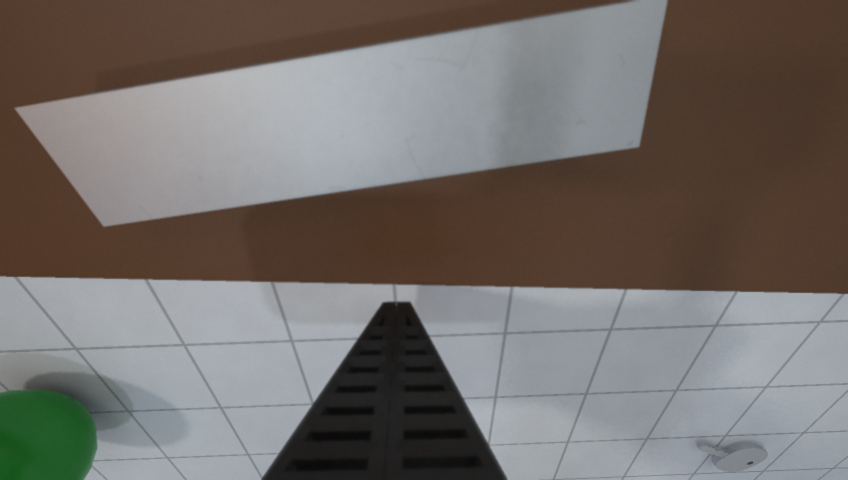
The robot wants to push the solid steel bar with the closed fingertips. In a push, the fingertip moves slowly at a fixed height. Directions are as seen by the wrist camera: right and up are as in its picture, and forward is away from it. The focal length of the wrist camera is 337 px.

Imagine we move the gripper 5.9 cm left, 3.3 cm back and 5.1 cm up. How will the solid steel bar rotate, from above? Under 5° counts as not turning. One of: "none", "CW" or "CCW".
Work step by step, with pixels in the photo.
The push goes from (397, 313) to (150, 140).
In the photo, it goes mostly left.
The center of mass is at (350, 117). Projected to the push's height, it's at (347, 122).
The push's line passes below the center of mass.
Pushing left, below the center of mass, turns it clockwise.
Answer: CW

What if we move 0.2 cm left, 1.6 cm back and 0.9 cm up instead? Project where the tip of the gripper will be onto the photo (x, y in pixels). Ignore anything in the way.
(386, 296)
